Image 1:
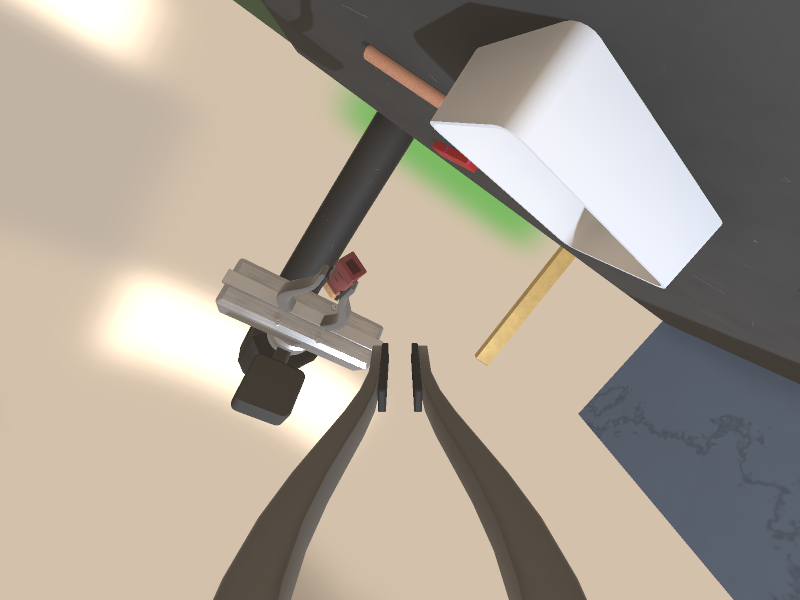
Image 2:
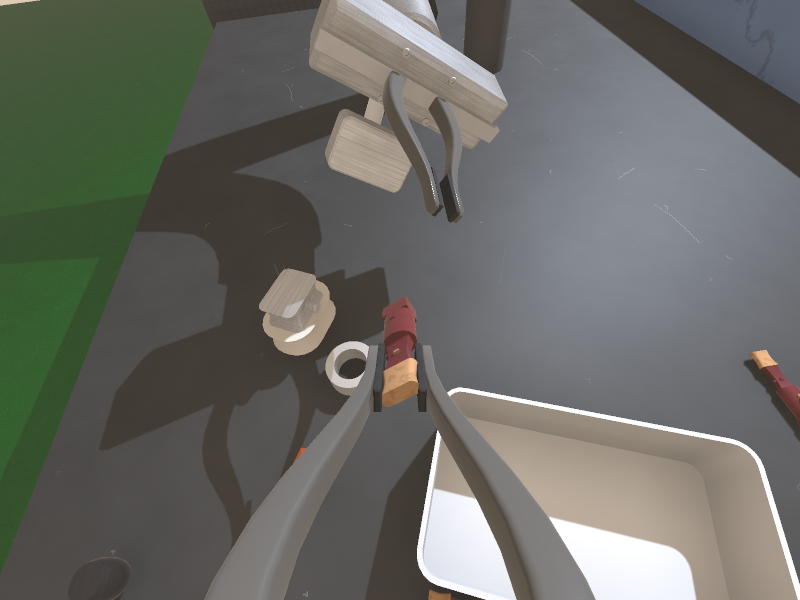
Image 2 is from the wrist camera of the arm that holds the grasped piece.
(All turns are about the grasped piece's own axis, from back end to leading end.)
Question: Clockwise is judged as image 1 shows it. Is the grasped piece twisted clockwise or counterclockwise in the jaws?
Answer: clockwise
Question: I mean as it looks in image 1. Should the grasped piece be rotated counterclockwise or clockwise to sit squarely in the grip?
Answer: counterclockwise
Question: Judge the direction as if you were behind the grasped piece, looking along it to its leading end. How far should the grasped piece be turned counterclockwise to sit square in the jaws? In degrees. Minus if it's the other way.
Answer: -31
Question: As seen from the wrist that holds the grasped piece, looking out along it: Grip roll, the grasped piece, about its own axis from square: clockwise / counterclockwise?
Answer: counterclockwise
